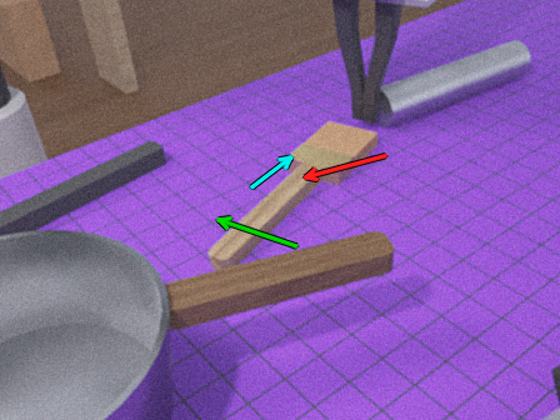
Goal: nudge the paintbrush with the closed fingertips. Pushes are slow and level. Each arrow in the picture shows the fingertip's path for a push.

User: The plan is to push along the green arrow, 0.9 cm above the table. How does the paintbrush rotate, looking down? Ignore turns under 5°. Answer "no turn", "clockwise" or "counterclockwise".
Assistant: clockwise

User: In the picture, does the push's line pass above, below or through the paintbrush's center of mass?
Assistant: Below it

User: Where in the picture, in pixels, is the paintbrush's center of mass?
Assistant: [308, 175]

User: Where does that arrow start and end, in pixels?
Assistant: From [296, 246] to [219, 219]
